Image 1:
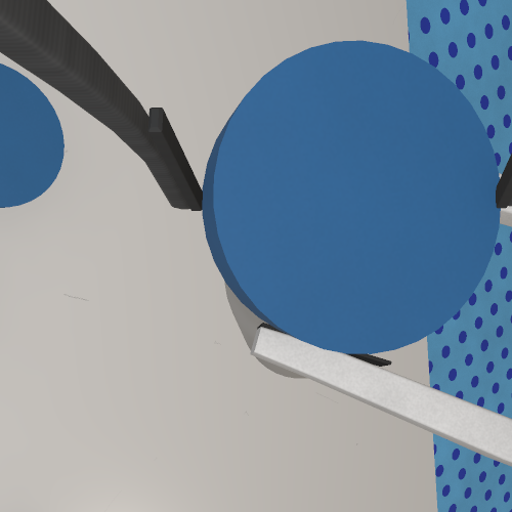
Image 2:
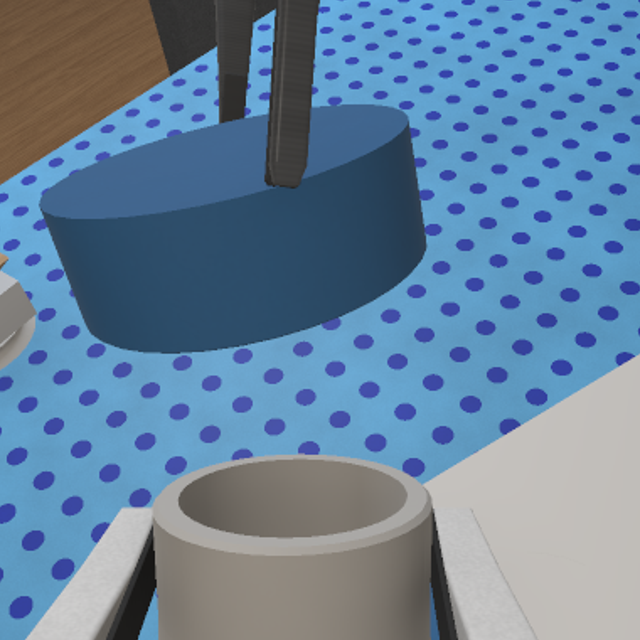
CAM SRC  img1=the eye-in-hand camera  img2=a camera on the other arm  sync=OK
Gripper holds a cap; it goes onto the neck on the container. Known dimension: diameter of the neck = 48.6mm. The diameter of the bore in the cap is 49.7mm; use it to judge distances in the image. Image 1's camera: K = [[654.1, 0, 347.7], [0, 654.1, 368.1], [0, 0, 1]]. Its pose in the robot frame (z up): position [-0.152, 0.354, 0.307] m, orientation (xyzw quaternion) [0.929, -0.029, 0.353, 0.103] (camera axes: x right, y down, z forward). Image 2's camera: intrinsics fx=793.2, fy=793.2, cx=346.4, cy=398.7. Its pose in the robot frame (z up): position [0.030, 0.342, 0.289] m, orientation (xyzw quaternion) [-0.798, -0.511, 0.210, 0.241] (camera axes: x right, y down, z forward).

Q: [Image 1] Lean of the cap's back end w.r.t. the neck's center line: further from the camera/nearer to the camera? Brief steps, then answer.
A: Leading end at [336, 210]
10 mm back along its center line: [352, 207]
If it were straight, that would be at [340, 192]
The difference has a component of 11.2 px nearer to the camera
At about 5.08 px/mm, that's 11.2 / 5.08 = 2.2 mm
Its back end leans asin(2.2 / 10) = 13° that way, so its leading end points further from the camera
Answer: nearer
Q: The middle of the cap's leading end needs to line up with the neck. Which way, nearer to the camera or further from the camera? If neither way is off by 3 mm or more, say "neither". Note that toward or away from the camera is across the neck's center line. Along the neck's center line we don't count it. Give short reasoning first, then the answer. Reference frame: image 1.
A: Image 1: leading end at [336, 210], neck at [308, 237]
Image 2: leading end at [256, 272], neck at [293, 493]
Let g be the gap along the axis, d the offset away from image 1's camera, and s the offset to the right in image 1
s ≈ 5.4 mm
In image 1 it looks 6.0 mm out along the axis: 0.3 g + 0.95 d - 0.05 s = 6.0
In image 2 it looks 34.6 mm out along the axis: 0.94 g + 0.02 d - 0.34 s = 34.6
Solving: g = 38.9 mm, d = -5.7 mm
Answer: further
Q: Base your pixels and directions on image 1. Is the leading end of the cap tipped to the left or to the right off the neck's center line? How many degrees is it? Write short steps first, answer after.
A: Leading end at [336, 210]
10 mm back along its center line: [352, 207]
If it were straight, that would be at [340, 192]
The difference has a component of 13.8 px to the right
At about 5.28 px/mm, that's 13.8 / 5.28 = 2.6 mm
Its back end leans asin(2.6 / 10) = 15° that way, so its leading end points to the left
Answer: left, 15°
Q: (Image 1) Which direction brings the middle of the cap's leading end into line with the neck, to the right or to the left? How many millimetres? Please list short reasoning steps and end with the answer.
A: Leading end at [336, 210], neck at [308, 237]
Gap along the axis ≈ 38.8 mm
Pushed straight on, it lands at [326, 261]
Its miss has a component of 20.4 px to the right
Scale that way ≈ 3.81 px/mm
Offset = 20.4 / 3.81 = 5.4 mm
Answer: left, 5.4 mm
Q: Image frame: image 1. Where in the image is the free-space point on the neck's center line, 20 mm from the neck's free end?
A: [311, 211]
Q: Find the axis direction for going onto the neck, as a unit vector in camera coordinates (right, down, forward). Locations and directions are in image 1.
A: [-0.09, 0.10, 0.99]
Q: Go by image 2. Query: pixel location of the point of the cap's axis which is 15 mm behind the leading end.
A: [231, 177]
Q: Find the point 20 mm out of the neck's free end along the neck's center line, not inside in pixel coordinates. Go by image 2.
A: [292, 381]
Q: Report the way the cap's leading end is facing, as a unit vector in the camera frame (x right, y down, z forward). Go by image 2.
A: [0.19, 0.85, 0.49]
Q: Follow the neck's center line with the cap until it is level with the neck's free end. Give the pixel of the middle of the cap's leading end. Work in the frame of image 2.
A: [262, 505]
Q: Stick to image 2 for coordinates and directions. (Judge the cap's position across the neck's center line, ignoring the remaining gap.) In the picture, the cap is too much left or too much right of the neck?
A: Too much left
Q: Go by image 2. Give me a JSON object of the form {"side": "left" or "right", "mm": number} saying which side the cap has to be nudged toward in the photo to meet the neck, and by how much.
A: {"side": "right", "mm": 5.5}
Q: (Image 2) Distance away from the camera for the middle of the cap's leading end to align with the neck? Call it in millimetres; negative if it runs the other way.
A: +5.5
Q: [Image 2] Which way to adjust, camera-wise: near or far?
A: Far.
